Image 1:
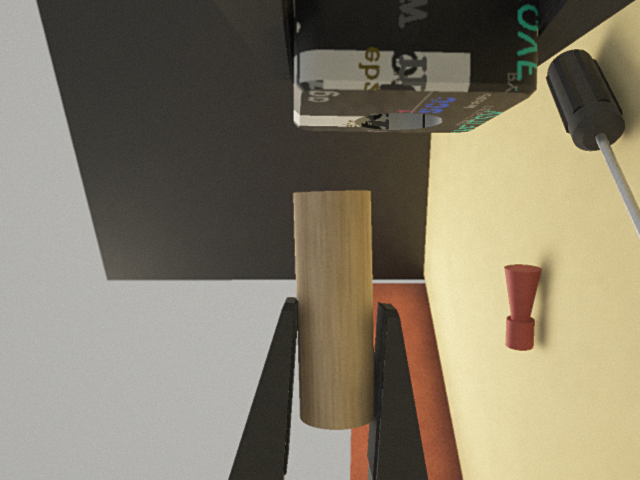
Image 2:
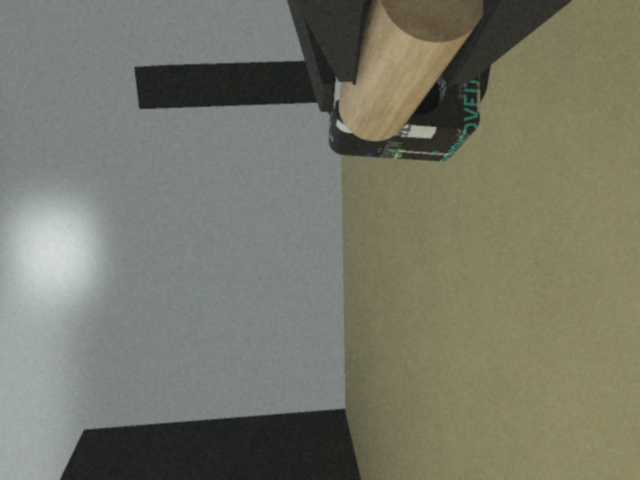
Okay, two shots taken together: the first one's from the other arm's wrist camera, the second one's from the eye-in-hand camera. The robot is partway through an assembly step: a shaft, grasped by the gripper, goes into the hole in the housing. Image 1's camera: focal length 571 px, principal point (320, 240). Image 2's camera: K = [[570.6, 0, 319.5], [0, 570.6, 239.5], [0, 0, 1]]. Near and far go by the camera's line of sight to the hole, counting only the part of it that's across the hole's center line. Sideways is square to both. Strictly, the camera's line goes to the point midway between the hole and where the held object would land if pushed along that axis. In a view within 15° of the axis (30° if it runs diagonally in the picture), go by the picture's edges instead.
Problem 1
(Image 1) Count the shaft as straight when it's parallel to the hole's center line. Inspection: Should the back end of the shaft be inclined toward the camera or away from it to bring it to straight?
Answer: The back end should be inclined 3° toward the camera.
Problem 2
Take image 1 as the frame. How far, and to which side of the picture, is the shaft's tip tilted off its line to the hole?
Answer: 2° to the left
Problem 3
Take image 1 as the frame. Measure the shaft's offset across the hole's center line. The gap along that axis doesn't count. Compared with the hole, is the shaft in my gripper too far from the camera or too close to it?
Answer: It's too far from the camera.
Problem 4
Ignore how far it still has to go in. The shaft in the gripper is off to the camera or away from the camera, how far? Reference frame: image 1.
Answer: Away from the camera, 10.5 mm.
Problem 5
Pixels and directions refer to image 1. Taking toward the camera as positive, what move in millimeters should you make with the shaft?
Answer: 10.5 mm
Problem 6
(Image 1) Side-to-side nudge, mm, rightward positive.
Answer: 12.8 mm
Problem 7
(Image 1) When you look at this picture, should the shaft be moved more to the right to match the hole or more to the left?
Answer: right
